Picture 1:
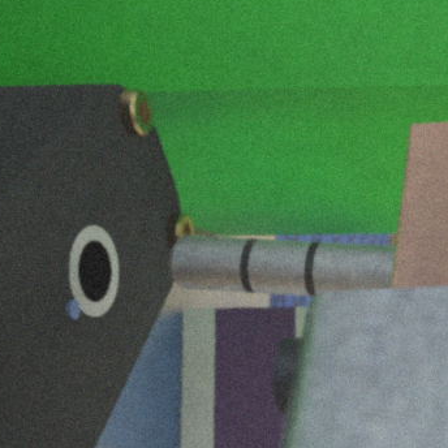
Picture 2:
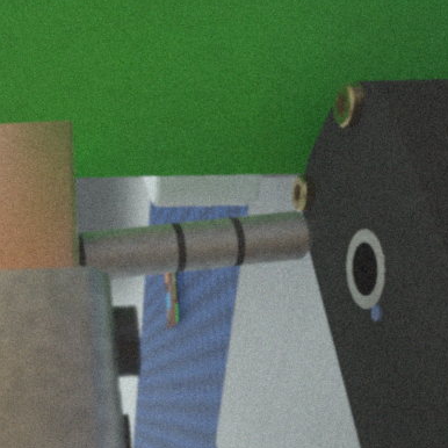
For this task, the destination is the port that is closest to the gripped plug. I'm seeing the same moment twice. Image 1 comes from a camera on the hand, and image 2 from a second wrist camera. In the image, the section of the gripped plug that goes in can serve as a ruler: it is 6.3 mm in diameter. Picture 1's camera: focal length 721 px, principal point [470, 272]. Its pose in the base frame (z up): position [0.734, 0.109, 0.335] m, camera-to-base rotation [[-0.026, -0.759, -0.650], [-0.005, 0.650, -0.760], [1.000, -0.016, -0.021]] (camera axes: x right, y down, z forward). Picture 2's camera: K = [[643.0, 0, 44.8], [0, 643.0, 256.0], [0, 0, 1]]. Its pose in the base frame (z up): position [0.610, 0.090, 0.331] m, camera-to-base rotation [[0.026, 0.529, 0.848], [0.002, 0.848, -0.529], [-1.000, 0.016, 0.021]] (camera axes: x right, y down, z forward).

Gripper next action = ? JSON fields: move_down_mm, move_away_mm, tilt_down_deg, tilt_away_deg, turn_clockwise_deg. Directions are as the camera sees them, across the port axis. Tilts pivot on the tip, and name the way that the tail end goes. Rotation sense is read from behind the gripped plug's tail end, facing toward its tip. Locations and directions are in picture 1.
{"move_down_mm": 1.0, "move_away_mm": -4.5, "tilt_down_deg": -4, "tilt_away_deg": 4, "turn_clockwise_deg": 0}
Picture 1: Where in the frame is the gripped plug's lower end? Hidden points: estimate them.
[177, 261]
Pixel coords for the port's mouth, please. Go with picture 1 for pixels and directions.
[95, 271]
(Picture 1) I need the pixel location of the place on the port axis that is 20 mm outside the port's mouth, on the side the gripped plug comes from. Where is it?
[271, 268]
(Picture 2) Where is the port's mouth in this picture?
[364, 268]
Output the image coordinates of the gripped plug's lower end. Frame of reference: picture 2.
[304, 234]
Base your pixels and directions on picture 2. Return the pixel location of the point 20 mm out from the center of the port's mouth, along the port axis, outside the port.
[209, 271]
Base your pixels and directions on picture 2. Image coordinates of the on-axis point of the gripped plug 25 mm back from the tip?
[114, 253]
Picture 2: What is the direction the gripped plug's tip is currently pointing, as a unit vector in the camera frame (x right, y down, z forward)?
[0.99, -0.10, 0.04]
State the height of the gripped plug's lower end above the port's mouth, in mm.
7.5 mm
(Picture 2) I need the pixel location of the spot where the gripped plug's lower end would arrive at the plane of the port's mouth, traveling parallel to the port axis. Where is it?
[362, 233]
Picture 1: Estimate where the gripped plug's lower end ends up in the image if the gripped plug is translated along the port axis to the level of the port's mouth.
[115, 262]
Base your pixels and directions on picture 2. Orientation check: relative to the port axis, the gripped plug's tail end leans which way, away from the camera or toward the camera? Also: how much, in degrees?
toward, 3°
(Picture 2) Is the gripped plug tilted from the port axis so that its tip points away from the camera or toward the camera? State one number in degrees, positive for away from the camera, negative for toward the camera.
3
